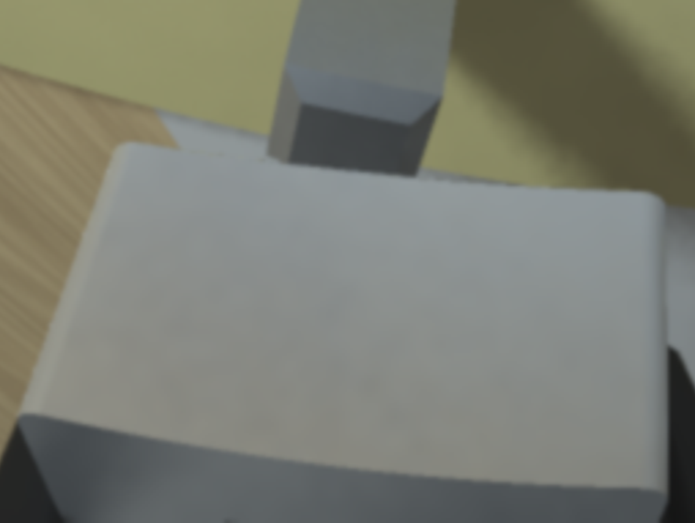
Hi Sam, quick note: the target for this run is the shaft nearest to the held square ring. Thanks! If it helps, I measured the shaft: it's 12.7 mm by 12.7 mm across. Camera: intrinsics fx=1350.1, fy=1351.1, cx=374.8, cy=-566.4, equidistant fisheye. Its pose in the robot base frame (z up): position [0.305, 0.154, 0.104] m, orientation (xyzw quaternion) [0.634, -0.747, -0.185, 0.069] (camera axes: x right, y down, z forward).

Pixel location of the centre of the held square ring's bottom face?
(384, 312)

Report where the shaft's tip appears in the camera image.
(347, 145)

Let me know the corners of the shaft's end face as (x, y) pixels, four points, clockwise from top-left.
(301, 102), (410, 125), (391, 186), (287, 164)

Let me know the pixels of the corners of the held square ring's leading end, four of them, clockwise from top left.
(111, 135), (669, 189), (603, 432), (169, 386)

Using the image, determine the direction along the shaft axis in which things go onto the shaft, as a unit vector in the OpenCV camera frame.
[0.13, -0.36, 0.92]

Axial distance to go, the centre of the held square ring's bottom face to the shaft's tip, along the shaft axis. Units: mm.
15.1 mm

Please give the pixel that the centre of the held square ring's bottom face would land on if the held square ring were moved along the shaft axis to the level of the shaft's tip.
(408, 159)

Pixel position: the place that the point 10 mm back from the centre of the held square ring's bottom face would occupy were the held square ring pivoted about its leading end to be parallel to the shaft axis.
(365, 426)

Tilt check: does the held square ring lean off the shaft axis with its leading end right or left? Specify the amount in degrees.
0°

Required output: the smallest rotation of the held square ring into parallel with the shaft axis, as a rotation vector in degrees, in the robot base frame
[0, 0, 0]

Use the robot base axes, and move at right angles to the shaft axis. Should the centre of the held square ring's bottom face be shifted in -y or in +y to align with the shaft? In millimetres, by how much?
4.7 mm +y

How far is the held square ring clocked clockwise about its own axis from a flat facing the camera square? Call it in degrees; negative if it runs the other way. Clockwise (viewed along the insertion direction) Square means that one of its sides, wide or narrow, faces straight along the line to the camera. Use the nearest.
-4

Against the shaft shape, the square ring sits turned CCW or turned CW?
CCW

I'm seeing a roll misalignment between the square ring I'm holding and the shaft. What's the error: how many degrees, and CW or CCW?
10° CCW

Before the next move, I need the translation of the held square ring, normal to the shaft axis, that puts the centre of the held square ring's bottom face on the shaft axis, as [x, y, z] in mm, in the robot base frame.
[1.9, 4.7, 0.0]

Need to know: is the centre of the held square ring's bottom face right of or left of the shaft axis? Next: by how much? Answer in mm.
5.0 mm right

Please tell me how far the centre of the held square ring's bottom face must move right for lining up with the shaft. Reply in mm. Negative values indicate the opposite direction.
-5.0

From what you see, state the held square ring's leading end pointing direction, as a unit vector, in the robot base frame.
[0.00, 0.00, -1.00]
